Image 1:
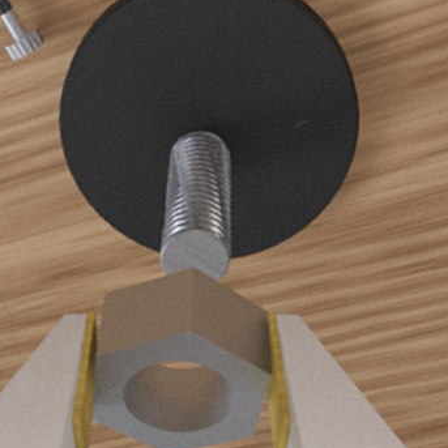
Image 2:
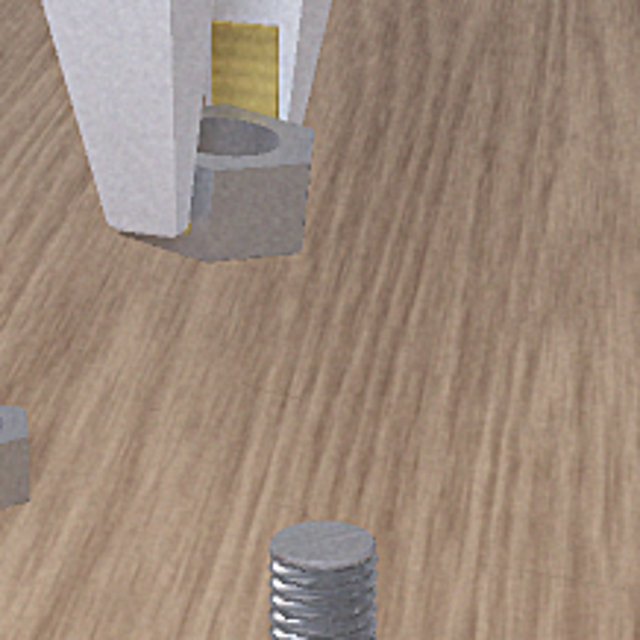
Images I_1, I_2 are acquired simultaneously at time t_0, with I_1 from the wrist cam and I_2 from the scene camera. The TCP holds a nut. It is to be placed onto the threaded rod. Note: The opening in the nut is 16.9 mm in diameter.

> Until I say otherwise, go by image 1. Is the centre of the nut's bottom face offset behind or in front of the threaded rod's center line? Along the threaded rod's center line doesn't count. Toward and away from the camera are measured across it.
In front
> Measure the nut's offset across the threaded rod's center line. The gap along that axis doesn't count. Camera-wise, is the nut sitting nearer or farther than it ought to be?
nearer
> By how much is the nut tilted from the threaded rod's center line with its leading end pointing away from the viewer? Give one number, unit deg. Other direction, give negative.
-6
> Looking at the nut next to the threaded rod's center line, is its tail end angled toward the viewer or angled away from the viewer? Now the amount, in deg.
Away, 6°
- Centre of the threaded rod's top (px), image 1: (195, 260)
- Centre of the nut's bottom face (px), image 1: (181, 334)
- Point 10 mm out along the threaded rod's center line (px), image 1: (193, 288)
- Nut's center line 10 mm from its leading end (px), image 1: (179, 380)
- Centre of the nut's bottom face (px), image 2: (213, 227)
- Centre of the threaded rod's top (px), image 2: (323, 540)
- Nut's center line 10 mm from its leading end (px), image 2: (219, 160)
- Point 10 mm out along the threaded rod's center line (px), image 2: (323, 475)
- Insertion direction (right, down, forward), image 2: [0.00, 0.96, 0.28]
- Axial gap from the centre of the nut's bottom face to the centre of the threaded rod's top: 45 mm
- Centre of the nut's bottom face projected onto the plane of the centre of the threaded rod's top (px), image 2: (215, 523)
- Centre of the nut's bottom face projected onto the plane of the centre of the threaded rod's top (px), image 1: (191, 192)
